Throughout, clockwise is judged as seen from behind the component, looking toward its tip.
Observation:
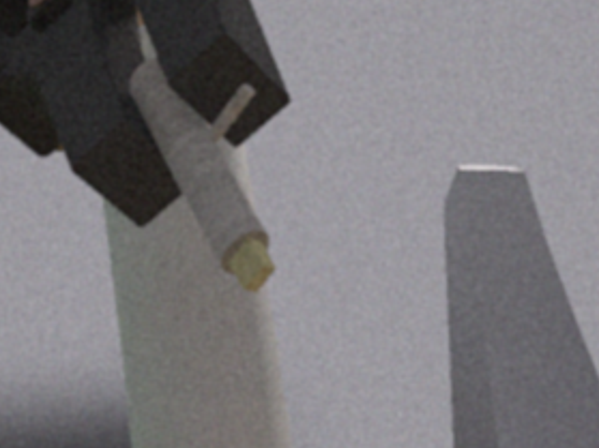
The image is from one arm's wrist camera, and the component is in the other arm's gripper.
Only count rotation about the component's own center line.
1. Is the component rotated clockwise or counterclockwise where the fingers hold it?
Clockwise
